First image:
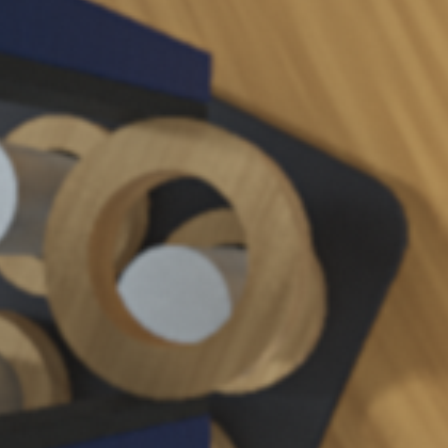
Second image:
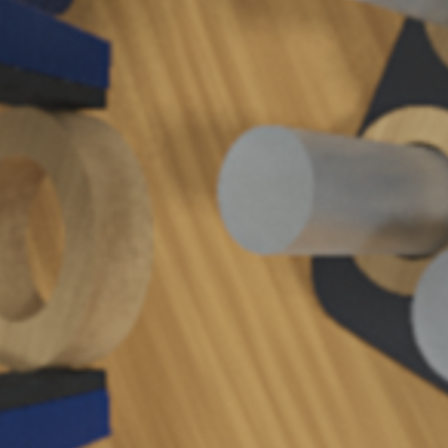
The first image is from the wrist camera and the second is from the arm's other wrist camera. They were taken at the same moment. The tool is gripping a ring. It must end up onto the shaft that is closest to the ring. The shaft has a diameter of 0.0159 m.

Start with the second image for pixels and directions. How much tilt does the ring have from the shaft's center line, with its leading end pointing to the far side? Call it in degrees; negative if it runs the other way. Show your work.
If it were straight, the ring would be seen about 50° from end-on
It's seen about 50° from end-on
Its rear end leans 50 - 50 = 0°
=> 0
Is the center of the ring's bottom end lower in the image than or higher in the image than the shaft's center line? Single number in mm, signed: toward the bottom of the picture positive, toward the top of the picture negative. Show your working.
Leading end at (72, 239), shaft at (264, 189)
Gap along the axis ≈ 23.9 mm
Pushed straight on, it lands at (212, 241)
Its miss has a component of 53.8 px toward the bottom of the picture
Scale that way ≈ 8.03 px/mm
Offset = 53.8 / 8.03 = 6.7 mm
=> 6.7
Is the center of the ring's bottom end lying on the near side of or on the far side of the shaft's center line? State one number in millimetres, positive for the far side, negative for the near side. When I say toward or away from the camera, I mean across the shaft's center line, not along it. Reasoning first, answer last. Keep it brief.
The second image: leading end at (72, 239), shaft at (264, 189)
The first image: leading end at (188, 258), shaft at (171, 309)
Let g be the gap along the axis, d the offset away from the second image's camera, and s the offset downward in the second image
s ≈ 6.7 mm
In the second image it looks 21.9 mm out along the axis: 0.65 g + 0.76 d - 0.03 s = 21.9
In the first image it looks -2.6 mm out along the axis: 0.28 g - 0.94 d - 0.17 s = -2.6
Solving: g = 23.9 mm, d = 8.7 mm
=> 8.7
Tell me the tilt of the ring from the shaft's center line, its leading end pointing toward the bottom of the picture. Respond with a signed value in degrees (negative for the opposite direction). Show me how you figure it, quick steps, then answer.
Leading end at (72, 239)
10 mm back along its center line: (4, 238)
If it were straight, that would be at (4, 238)
The difference has a component of 0.5 px toward the bottom of the picture
At about 9.58 px/mm, that's 0.5 / 9.58 = 0.1 mm
Its rear end leans asin(0.1 / 10) = 1° that way, so its leading end points toward the top of the picture
=> -1
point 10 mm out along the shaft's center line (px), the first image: (149, 313)
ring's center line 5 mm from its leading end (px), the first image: (176, 258)
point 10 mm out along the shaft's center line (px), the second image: (209, 185)
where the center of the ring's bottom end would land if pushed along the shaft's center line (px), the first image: (236, 259)
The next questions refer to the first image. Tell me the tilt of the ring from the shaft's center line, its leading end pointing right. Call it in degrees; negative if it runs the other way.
0
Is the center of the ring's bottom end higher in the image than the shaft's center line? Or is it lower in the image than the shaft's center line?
higher
